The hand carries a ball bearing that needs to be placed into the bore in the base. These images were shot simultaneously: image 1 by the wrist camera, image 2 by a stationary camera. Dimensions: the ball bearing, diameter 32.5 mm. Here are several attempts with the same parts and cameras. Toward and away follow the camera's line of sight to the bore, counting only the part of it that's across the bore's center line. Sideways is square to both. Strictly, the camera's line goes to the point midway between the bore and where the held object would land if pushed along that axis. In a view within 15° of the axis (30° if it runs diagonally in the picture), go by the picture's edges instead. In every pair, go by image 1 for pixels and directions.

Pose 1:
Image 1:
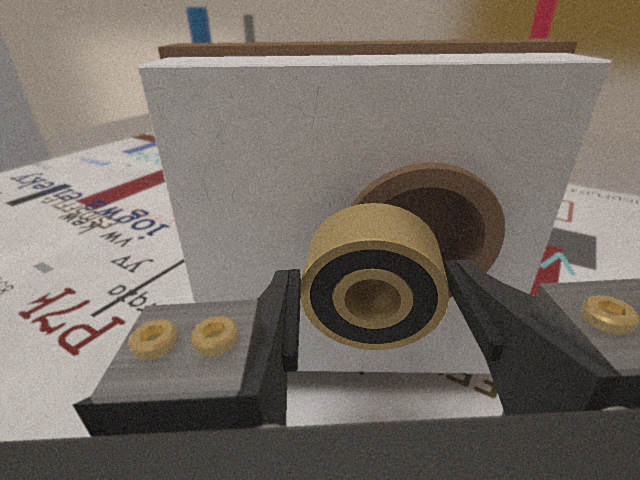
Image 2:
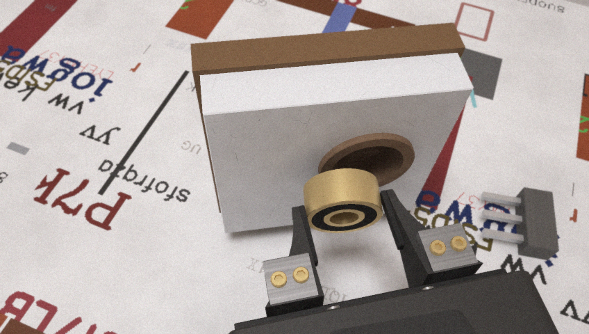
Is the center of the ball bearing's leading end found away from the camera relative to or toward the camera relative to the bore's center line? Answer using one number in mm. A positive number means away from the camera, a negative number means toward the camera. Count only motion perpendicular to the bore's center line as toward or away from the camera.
-4.6
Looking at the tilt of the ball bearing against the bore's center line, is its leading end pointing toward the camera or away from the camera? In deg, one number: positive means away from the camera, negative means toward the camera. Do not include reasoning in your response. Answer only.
-1.0
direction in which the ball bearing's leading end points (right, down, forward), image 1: [0.12, -0.55, 0.82]

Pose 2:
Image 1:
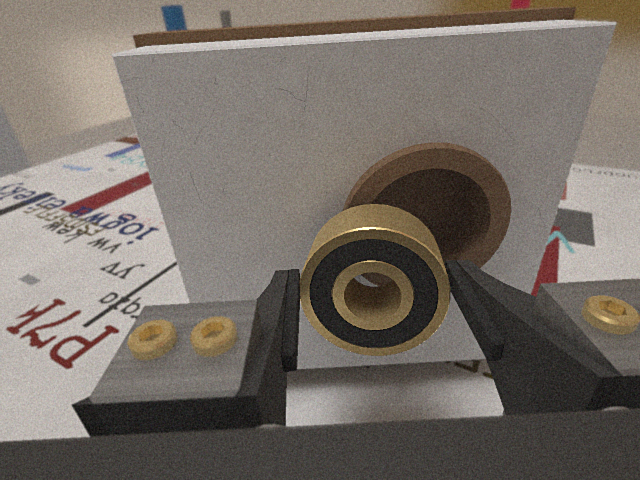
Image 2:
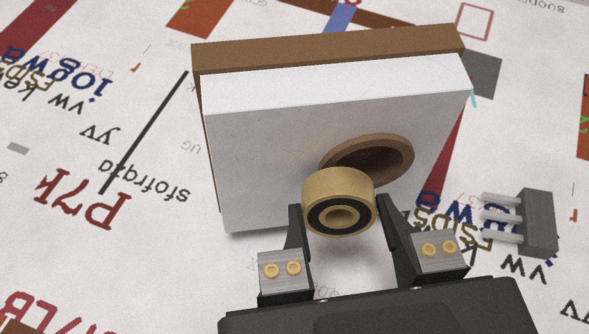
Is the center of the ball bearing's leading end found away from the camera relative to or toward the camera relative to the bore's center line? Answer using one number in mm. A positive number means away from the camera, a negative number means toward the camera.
0.6
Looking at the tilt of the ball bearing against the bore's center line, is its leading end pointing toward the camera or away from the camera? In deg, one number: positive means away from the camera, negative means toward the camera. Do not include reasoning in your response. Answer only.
10.8
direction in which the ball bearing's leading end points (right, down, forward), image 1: [0.15, -0.40, 0.90]

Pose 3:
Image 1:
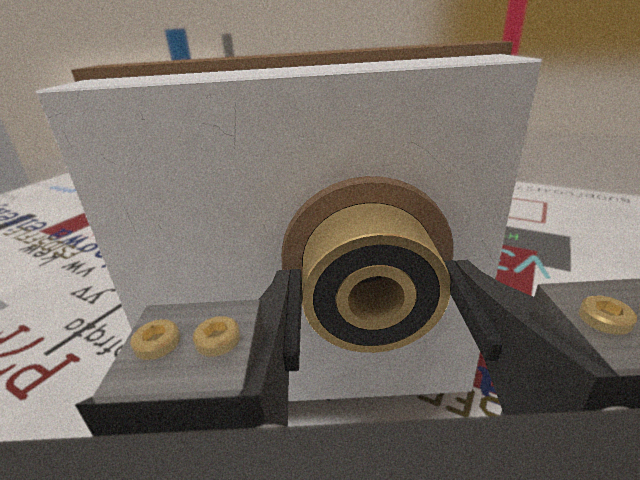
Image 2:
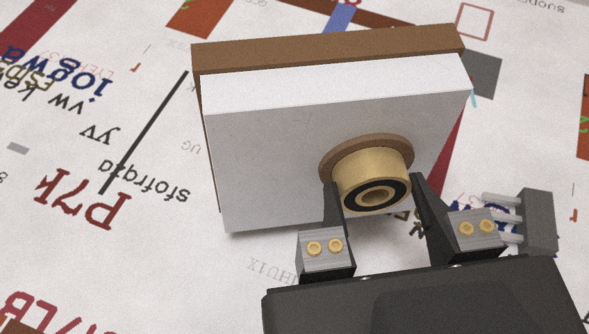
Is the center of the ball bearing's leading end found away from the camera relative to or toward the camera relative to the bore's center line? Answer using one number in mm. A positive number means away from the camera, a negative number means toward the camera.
-0.1
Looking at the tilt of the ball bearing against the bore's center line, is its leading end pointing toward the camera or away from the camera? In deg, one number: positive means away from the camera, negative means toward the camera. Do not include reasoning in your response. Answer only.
0.0
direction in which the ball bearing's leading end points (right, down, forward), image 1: [-0.02, -0.49, 0.87]

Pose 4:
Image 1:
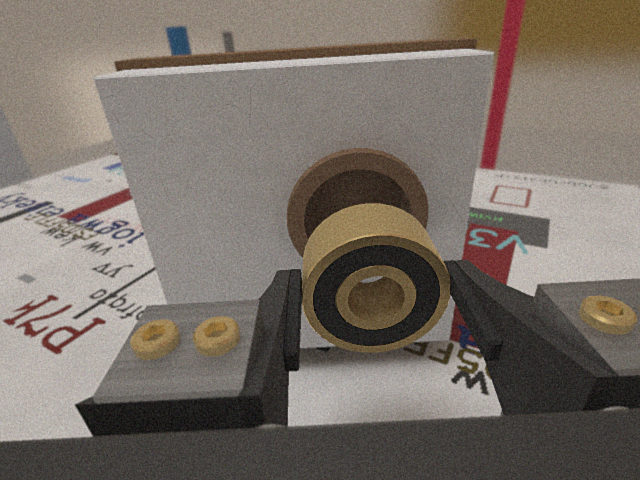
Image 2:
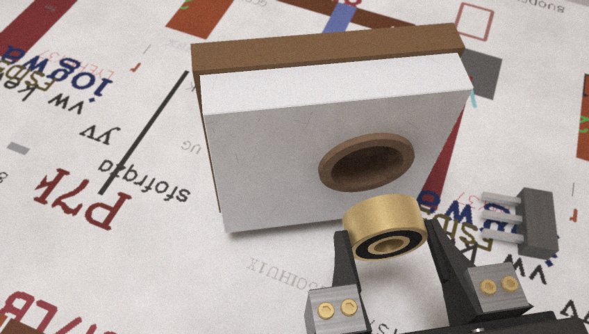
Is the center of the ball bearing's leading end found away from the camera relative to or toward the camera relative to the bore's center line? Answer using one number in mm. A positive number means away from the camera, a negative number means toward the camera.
0.0
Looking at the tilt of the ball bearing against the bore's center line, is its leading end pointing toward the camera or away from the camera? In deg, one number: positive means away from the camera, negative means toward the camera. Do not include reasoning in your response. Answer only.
0.0
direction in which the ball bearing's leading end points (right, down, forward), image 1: [-0.02, -0.49, 0.87]
